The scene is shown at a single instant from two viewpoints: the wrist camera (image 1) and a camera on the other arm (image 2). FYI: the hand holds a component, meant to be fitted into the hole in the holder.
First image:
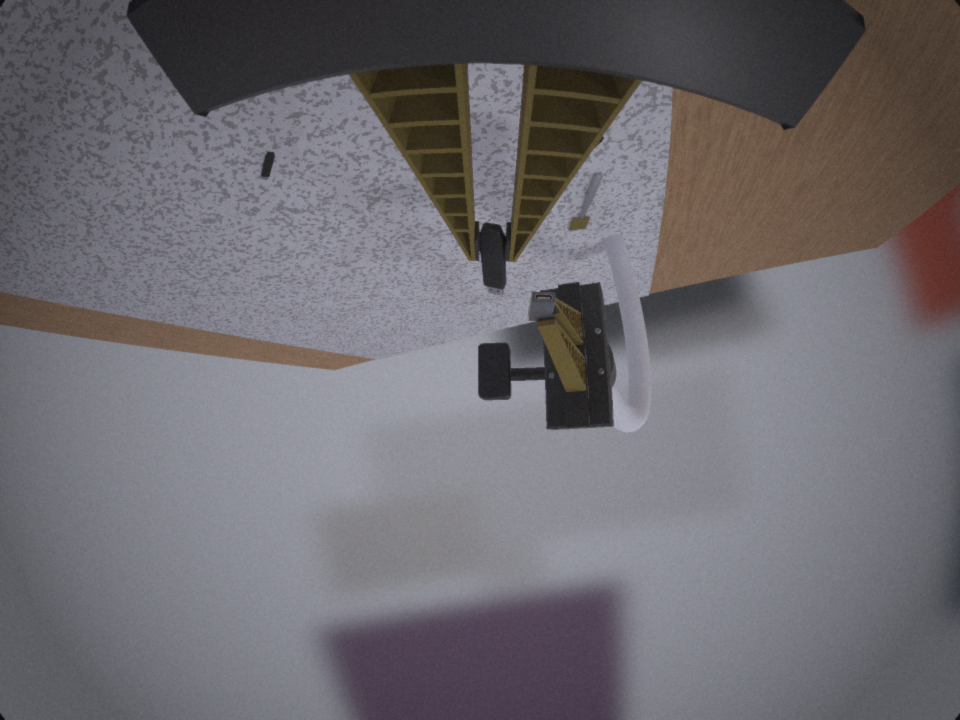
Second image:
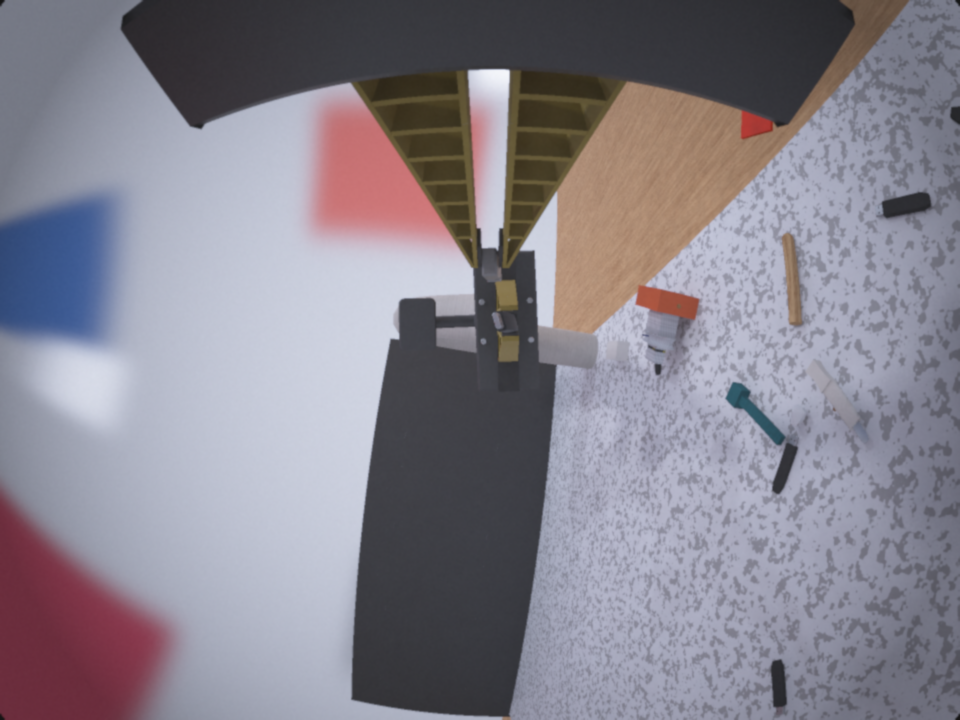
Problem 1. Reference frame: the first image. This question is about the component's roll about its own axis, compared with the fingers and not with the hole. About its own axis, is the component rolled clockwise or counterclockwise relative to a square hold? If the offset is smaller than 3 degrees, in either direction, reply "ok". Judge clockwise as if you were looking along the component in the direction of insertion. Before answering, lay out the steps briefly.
Across its tip, its midline runs from (487, 291) to (503, 294)
Square in the fingers, that would run from (487, 292) to (503, 292)
So it's rolled about 15° clockwise
Final answer: clockwise
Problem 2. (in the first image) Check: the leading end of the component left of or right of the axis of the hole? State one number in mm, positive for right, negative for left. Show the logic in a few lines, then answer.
Tip at (495, 292), hole at (543, 297)
Gap along the axis ≈ 3.9 mm
Pushed straight in, it lands at (495, 296)
Its miss has a component of 48.0 px left
Scale that way ≈ 1.94 px/mm
Offset = 48.0 / 1.94 = 24.7 mm
Final answer: -24.7
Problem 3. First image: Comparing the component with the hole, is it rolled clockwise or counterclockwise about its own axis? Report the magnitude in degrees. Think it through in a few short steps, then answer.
Across its tip, its midline runs from (487, 291) to (503, 294)
Matched to the hole, that would run from (487, 292) to (503, 292)
So it's rolled about 15° clockwise
Final answer: clockwise, 15 degrees
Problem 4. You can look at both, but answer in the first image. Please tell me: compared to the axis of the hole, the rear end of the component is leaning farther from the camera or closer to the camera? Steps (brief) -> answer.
If it were straight, the component would be seen about 29° from end-on
It's seen about 38° from end-on
Its rear end leans 38 - 29 = 9° farther from the camera, so its tip points closer to the camera
Final answer: farther
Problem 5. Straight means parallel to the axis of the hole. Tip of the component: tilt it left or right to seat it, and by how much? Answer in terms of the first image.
Left by 3°
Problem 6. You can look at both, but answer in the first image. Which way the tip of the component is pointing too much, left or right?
It points too much to the right.
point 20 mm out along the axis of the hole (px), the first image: (548, 277)
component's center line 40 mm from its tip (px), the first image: (491, 235)
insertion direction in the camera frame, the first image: [0.04, 0.32, 0.95]
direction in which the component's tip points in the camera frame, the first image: [0.07, 0.46, 0.89]
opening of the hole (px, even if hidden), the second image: (494, 269)
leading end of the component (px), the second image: (496, 320)
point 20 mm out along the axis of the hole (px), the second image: (497, 274)
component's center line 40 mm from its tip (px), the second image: (512, 323)
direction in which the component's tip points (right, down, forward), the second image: [-0.28, 0.06, -0.96]
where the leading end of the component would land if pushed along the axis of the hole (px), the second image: (495, 320)
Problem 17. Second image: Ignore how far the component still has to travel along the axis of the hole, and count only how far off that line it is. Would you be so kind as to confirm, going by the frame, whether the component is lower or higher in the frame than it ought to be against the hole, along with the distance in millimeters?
Lower, 25.0 mm
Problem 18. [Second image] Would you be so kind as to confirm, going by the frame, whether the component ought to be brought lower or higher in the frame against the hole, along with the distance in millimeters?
Higher, 25.0 mm
